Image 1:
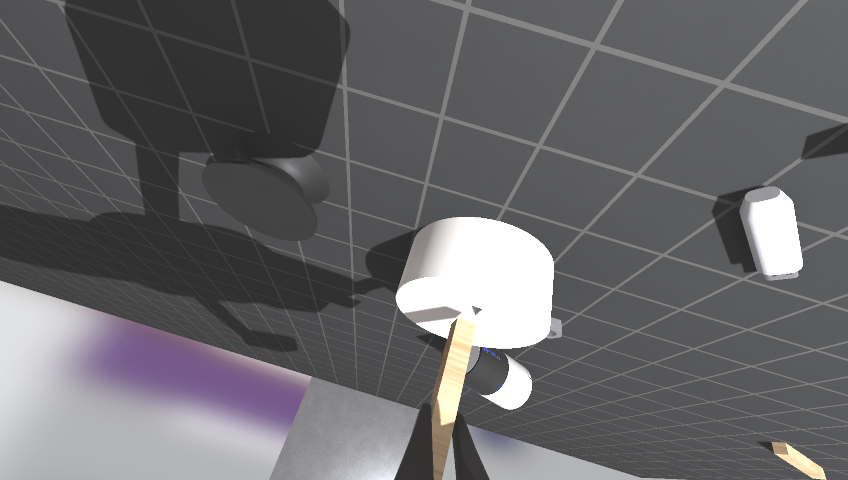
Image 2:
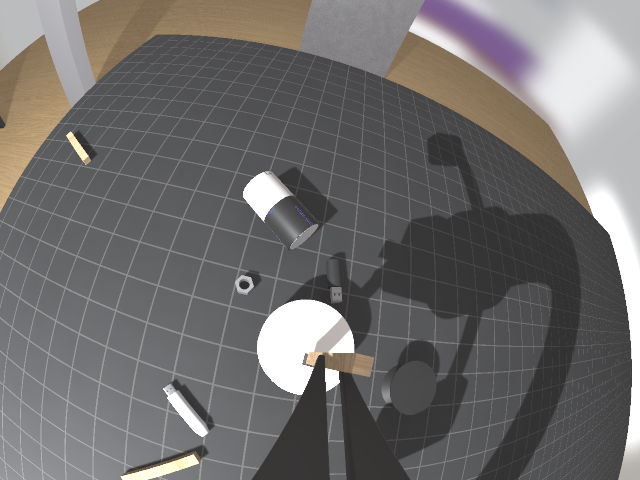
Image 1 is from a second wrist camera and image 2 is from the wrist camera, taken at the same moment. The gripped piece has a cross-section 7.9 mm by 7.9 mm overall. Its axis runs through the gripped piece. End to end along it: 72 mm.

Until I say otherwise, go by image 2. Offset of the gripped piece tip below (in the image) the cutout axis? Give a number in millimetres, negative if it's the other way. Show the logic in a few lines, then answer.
Leading end at (313, 359), cutout at (309, 360)
Gap along the axis ≈ 6.5 mm
Pushed straight in, it lands at (310, 359)
Its miss has a component of 1.0 px toward the top of the picture
Scale that way ≈ 1.49 px/mm
Offset = 1.0 / 1.49 = 0.7 mm
Answer: -0.7
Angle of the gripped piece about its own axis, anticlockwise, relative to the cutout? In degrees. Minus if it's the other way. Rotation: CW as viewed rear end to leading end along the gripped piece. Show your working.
Across its leading end, its midline runs from (311, 365) to (314, 353)
Matched to the cutout, that would run from (311, 365) to (314, 353)
So it's rolled about 0°
Answer: 0
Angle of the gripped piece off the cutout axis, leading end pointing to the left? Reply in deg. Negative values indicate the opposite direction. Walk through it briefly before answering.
Leading end at (313, 359)
50 mm back along its center line: (342, 363)
If it were straight, that would be at (338, 360)
The difference has a component of 3.7 px to the right
At about 2.09 px/mm, that's 3.7 / 2.09 = 1.8 mm
Its rear end leans asin(1.8 / 50) = 2° that way, so its leading end points to the left
Answer: 2
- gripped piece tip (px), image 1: (463, 324)
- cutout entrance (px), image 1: (469, 309)
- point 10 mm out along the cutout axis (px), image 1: (464, 332)
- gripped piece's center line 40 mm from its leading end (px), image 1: (437, 431)
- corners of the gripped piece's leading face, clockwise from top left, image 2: (308, 351), (320, 354), (317, 366), (305, 363)
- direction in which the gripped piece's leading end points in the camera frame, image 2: [-0.29, 0.36, 0.89]
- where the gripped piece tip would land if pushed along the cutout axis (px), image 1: (466, 309)
